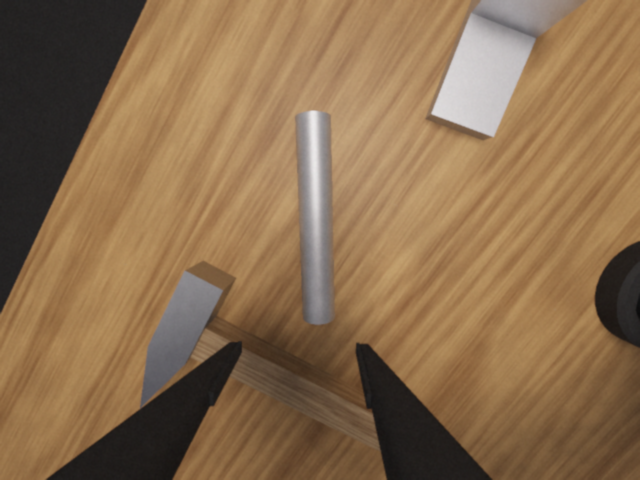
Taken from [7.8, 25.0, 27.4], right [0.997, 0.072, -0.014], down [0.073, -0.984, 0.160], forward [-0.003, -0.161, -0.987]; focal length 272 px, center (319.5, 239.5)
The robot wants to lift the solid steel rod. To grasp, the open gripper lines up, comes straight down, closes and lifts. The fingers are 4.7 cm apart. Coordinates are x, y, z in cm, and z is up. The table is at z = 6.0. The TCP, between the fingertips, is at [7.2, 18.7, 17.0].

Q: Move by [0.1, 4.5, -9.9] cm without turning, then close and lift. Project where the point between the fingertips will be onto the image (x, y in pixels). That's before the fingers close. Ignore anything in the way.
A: [316, 219]

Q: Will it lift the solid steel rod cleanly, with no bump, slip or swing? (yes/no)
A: yes
